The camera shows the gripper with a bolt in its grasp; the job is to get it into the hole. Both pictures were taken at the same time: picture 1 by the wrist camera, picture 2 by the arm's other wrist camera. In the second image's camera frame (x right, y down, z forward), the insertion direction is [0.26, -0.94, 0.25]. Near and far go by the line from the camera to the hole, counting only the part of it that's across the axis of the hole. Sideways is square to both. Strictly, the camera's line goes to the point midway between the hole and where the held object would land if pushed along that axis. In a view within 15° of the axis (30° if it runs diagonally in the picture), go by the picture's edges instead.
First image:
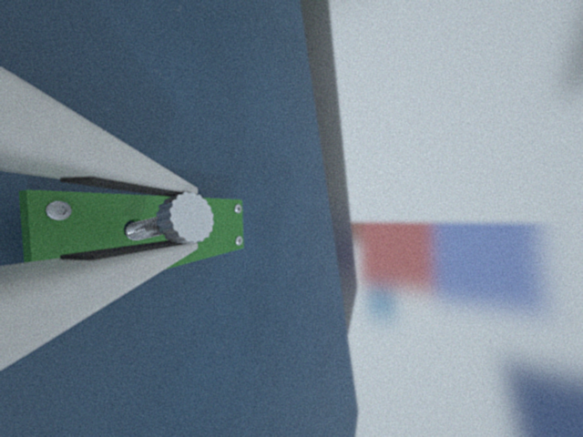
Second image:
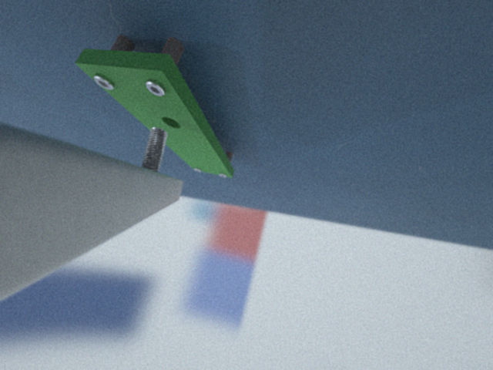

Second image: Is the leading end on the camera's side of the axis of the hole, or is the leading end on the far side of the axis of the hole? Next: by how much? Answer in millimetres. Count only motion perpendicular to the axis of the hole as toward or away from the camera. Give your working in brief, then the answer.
The second image: leading end at x=159, y=131, hole at x=171, y=123
The first image: leading end at x=135, y=231, hole at x=135, y=229
Let g be the gap along the axis, d the offset away from the second image's camera, and s the offset to the right in the second image
s ≈ -2.7 mm
In the second image it looks 4.8 mm out along the axis: 0.91 g + 0.4 d + 0.01 s = 4.8
In the first image it looks 0.9 mm across the axis (down is positive): 0.55 d - 0.83 s = 0.9
Solving: g = 6.4 mm, d = -2.4 mm
Answer: Camera's side, 2.4 mm
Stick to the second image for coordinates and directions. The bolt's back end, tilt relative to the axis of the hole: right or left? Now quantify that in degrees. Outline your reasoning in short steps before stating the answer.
Leading end at x=159, y=131
10 mm back along its center line: x=153, y=155
If it were straight, that would be at x=149, y=154
The difference has a component of 4.1 px right
At about 3.09 px/mm, that's 4.1 / 3.09 = 1.3 mm
Its back end leans asin(1.3 / 10) = 7° that way, so its leading end points left
Answer: Right, 7 degrees
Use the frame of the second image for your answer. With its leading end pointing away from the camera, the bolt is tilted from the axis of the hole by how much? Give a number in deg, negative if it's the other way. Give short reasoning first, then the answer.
Leading end at x=159, y=131
10 mm back along its center line: x=153, y=155
If it were straight, that would be at x=149, y=154
The difference has a component of 0.7 px towards the camera
At about 0.64 px/mm, that's 0.7 / 0.64 = 1.1 mm
Its back end leans asin(1.1 / 10) = 6° that way, so its leading end points away from the camera
Answer: 6
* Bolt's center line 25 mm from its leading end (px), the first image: x=184, y=219
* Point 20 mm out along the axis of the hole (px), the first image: x=171, y=230
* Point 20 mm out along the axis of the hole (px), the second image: x=152, y=167
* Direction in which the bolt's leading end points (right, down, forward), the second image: [0.09, -0.96, 0.27]
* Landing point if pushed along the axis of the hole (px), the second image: x=165, y=117
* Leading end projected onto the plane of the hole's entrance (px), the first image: x=124, y=231
